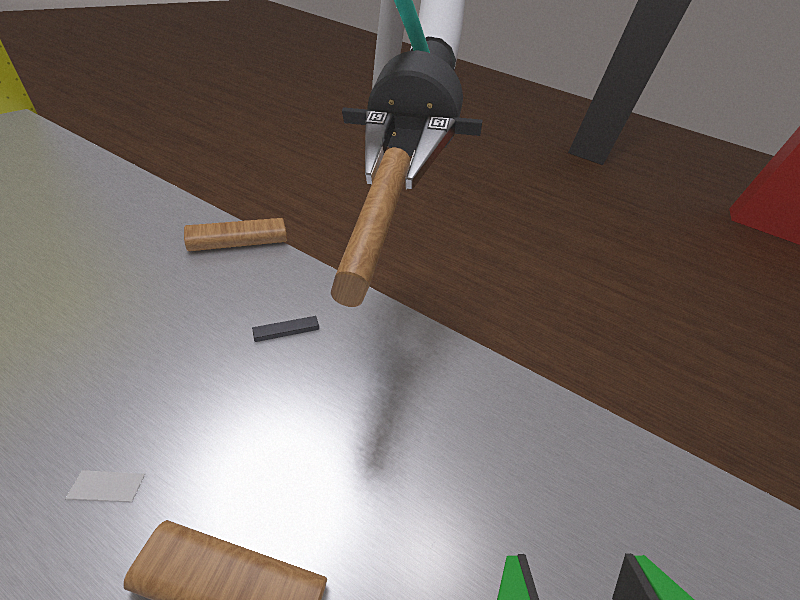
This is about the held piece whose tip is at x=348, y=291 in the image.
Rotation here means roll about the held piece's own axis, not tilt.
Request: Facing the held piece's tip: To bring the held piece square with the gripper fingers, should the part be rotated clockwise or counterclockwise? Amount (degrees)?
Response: 20 degrees counterclockwise
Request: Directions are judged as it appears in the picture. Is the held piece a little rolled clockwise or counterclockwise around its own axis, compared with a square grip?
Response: clockwise
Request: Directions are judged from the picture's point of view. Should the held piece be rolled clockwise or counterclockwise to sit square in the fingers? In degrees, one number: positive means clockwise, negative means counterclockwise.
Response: -20
